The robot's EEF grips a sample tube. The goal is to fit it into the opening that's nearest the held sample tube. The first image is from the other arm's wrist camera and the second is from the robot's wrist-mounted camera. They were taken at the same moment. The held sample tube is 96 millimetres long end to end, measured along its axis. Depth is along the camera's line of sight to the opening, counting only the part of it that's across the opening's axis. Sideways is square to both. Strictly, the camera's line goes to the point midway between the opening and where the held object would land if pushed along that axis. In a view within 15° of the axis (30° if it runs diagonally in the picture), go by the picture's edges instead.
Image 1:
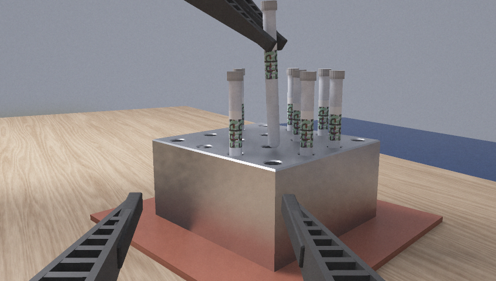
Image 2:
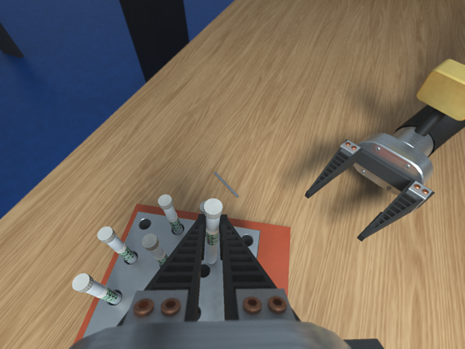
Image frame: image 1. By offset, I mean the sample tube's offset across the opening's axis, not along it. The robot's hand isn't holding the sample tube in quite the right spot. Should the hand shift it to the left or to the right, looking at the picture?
It should shift it to the left.
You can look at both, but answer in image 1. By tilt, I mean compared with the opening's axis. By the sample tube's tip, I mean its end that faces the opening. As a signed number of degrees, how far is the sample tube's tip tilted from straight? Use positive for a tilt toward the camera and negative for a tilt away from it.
-4.2°
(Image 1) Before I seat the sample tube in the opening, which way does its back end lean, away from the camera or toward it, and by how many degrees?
Toward the camera, by 4.2 degrees.
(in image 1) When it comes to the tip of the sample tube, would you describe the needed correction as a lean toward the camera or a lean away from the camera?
Toward
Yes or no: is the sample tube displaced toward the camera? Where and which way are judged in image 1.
Yes
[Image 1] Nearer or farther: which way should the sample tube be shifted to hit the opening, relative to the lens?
Farther
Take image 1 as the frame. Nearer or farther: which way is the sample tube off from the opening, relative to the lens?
Nearer
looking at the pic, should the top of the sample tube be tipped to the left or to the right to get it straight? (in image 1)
right
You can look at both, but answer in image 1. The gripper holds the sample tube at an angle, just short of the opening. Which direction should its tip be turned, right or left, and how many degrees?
Left, 2.6 degrees
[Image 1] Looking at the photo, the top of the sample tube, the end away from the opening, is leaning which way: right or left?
left
